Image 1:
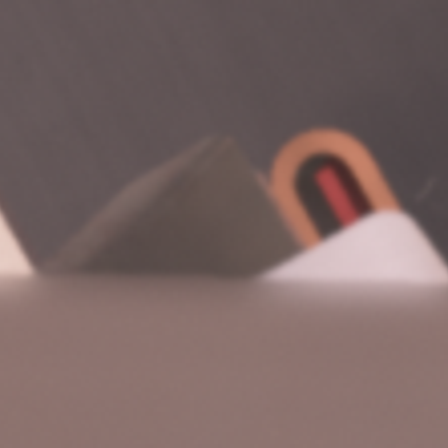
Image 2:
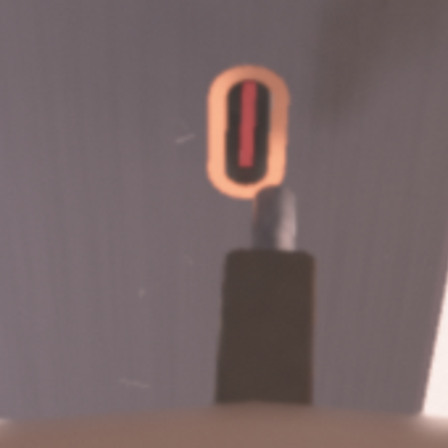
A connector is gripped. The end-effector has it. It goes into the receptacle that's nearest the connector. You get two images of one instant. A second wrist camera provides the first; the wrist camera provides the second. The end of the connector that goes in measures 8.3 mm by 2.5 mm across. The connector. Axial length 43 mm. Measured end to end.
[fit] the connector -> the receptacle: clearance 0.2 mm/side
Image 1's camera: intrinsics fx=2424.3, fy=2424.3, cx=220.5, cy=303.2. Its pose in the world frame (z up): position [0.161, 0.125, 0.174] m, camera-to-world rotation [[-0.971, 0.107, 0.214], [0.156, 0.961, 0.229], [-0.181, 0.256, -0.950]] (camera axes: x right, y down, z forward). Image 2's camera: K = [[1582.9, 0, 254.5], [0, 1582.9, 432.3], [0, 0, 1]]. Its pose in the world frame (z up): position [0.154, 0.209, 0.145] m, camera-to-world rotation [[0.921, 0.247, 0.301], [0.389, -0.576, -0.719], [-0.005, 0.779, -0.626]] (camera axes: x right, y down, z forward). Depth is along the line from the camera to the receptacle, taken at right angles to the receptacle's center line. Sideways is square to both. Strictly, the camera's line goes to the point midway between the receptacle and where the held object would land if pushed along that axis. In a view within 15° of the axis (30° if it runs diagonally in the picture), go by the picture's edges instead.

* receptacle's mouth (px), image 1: (356, 239)
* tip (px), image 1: (277, 251)
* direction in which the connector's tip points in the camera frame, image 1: [0.16, -0.23, 0.96]
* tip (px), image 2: (274, 232)
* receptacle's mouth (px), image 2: (247, 134)
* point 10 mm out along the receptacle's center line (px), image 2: (246, 247)
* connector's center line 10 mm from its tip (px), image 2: (268, 356)
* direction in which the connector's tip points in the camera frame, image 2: [0.04, -0.79, 0.61]
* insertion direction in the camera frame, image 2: [0.00, -0.78, 0.63]
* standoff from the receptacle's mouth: 6.6 mm
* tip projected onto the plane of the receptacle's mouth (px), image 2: (273, 159)
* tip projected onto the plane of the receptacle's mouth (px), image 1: (300, 217)
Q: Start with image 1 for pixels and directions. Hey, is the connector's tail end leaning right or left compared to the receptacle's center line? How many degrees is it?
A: 0°
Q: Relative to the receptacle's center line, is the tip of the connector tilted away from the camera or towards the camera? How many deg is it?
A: 2° away
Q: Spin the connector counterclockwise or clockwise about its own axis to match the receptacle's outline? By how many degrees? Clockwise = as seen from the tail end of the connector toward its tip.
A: 2° clockwise
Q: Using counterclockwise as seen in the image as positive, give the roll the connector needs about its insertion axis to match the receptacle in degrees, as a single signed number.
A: -2
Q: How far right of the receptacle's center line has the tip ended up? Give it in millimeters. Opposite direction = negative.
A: -2.6
